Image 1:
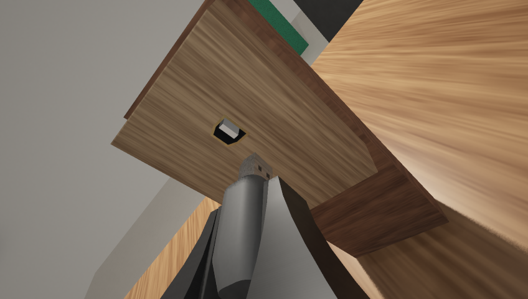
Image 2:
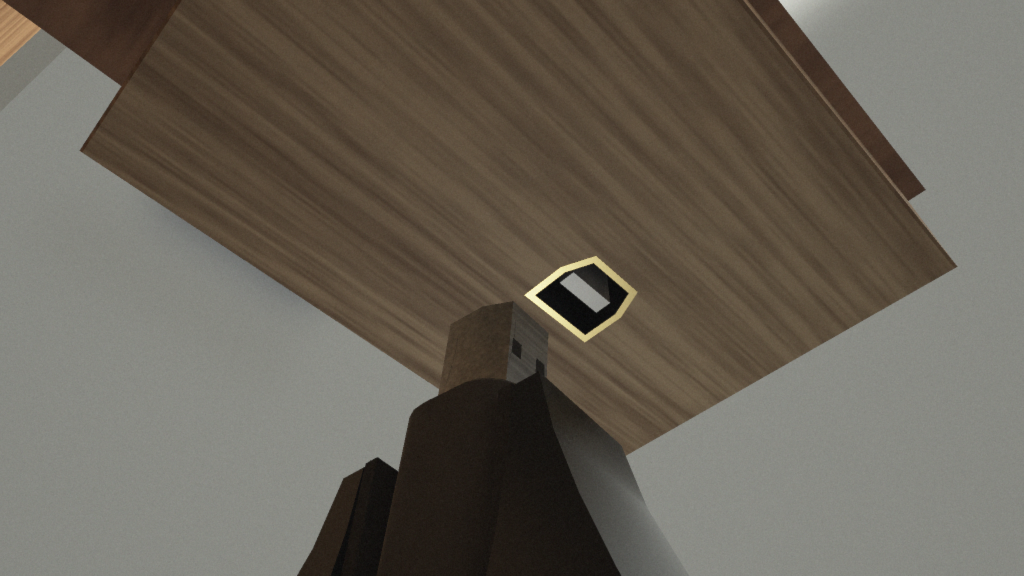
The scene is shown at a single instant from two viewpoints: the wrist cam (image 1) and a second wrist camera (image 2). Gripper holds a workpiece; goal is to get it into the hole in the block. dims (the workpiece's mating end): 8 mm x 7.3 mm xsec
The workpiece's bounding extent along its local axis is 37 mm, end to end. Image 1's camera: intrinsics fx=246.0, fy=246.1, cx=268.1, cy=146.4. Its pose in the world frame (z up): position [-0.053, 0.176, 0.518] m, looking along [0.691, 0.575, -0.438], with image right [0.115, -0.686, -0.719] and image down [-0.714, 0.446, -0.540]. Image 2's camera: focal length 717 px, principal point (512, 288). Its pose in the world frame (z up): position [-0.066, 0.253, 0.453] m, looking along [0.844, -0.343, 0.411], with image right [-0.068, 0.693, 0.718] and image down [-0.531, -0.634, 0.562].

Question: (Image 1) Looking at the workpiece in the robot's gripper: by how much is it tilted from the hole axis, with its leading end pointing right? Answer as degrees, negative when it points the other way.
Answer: -1
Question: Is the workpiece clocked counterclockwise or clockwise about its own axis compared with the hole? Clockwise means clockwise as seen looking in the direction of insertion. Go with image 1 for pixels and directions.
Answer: Clockwise
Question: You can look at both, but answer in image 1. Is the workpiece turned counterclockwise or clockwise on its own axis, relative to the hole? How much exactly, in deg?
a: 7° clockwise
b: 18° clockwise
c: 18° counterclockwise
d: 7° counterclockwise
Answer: a
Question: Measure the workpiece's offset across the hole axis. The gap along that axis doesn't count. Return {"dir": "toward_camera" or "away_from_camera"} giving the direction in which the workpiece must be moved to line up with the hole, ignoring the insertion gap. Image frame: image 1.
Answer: {"dir": "toward_camera"}
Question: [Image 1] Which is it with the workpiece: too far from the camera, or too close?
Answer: Too far from the camera, 2.5 mm.
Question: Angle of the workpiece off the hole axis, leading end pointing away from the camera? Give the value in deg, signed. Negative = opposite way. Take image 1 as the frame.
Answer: +6
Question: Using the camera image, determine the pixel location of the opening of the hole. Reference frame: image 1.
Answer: (228, 132)
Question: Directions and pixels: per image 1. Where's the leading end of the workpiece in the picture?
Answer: (254, 166)
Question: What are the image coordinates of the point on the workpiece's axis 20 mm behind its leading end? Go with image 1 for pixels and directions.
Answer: (252, 219)
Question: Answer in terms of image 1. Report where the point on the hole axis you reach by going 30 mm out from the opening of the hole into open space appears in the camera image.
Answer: (210, 209)
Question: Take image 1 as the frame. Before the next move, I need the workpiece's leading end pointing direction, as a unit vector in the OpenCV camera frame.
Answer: [-0.02, -0.57, 0.82]
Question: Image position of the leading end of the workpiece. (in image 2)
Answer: (503, 330)
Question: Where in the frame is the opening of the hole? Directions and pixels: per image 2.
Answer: (585, 297)
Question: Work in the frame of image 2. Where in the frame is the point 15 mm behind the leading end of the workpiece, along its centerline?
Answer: (490, 455)
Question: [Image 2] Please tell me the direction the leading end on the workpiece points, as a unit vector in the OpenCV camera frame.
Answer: [0.07, -0.69, 0.72]
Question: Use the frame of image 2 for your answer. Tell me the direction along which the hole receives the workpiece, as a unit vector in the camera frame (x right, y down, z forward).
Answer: [0.04, -0.62, 0.78]
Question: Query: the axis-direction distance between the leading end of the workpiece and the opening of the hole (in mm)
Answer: 10.9
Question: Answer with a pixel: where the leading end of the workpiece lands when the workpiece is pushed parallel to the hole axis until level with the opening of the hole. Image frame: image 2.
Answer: (507, 266)
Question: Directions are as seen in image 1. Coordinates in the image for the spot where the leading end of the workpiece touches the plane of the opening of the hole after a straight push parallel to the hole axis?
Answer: (256, 143)
